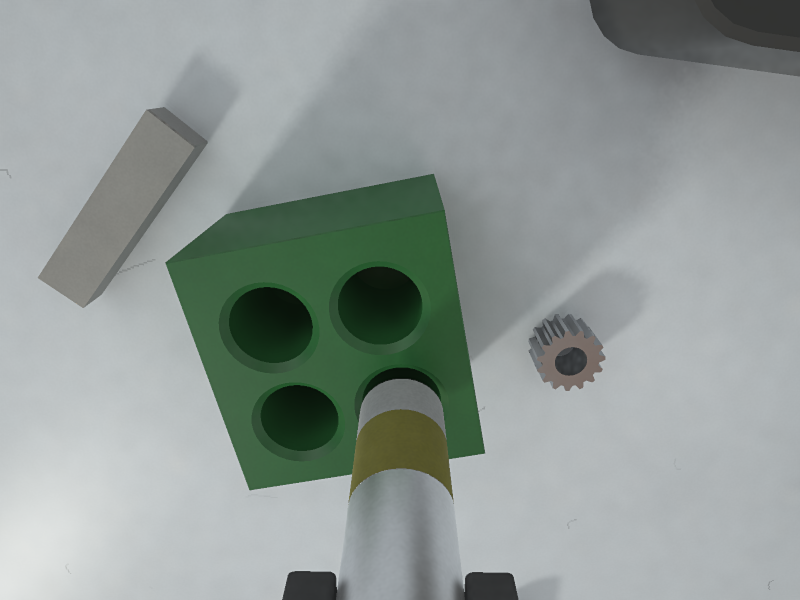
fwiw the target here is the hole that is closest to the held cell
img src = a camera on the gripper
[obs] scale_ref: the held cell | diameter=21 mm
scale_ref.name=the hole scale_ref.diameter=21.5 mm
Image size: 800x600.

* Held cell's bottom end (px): (401, 414)
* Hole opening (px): (401, 406)
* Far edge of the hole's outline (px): (401, 439)
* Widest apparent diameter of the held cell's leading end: 83 px
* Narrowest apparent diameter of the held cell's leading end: 70 px
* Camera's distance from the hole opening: 15.4 cm

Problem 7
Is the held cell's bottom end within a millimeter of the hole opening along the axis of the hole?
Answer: No
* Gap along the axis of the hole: 8.6 mm
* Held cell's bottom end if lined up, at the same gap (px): (401, 424)
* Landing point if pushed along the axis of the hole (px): (401, 396)

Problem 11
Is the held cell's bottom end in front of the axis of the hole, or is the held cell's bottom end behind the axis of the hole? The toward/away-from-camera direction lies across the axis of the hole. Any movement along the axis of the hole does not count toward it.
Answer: In front
